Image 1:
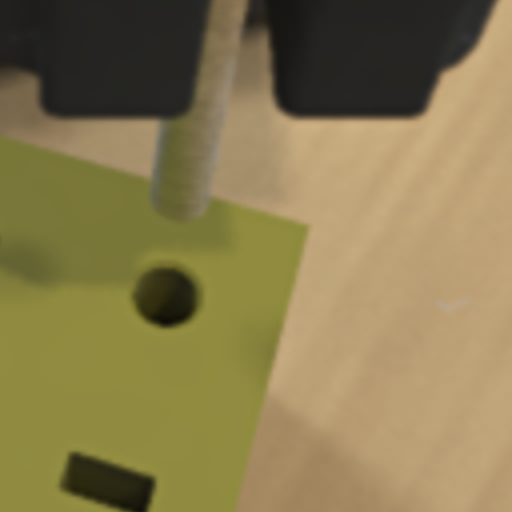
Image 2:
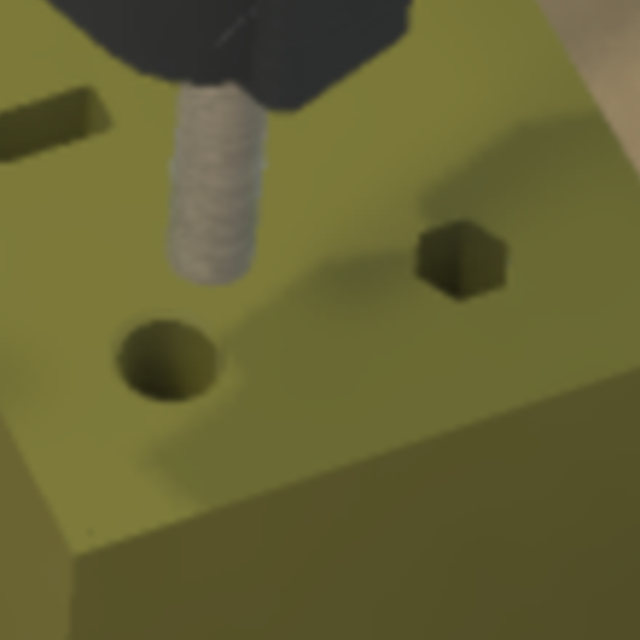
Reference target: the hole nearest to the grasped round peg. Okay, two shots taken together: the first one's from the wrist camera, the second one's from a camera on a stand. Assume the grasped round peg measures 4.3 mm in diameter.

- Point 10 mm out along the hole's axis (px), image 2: (179, 232)
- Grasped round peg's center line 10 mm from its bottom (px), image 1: (190, 126)
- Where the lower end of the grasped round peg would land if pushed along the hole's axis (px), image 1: (168, 265)
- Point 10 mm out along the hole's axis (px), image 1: (175, 233)
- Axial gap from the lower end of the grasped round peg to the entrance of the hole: 11 mm
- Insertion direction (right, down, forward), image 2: [-0.03, 0.65, 0.76]

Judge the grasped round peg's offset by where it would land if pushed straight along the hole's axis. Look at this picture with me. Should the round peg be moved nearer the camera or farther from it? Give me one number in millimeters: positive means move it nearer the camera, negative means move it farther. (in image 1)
+2 mm

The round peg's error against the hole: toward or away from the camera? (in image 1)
Away
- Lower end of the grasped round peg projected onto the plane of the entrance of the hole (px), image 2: (197, 389)
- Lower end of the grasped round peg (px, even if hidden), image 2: (209, 256)
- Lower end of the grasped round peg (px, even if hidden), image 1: (179, 198)
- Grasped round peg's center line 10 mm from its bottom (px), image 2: (221, 128)
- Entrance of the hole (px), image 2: (168, 355)
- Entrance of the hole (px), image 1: (166, 294)
